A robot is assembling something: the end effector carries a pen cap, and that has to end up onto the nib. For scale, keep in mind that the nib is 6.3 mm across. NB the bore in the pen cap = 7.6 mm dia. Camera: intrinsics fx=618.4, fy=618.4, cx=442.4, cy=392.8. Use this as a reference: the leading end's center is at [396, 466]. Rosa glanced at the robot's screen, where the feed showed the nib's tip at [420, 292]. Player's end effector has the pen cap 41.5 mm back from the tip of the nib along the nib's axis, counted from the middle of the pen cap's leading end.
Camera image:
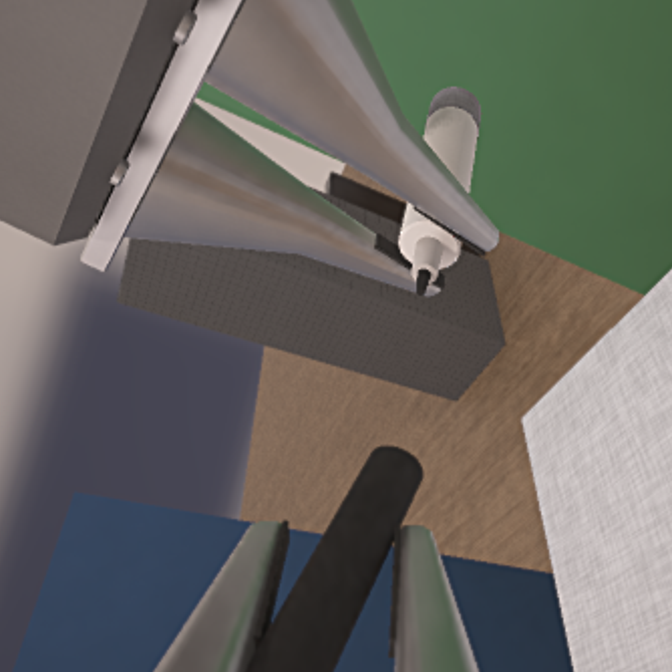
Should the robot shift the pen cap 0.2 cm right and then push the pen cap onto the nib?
No. That move goes the wrong way. Tilt the pen cap's back end 13° right and 14° to the far side, pivoting on its leading end. Shift the pen cap 0.2 cm left. Then slide it straight on.
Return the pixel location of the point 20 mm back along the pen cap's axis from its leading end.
[348, 559]
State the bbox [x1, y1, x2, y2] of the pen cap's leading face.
[369, 444, 424, 487]
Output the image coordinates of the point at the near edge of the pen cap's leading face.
[402, 447]
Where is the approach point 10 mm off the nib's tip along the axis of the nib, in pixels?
[413, 328]
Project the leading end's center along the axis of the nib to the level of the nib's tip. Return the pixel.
[428, 293]
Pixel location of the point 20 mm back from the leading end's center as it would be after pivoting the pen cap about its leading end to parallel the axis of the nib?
[375, 581]
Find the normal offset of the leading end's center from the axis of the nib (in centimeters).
0.2
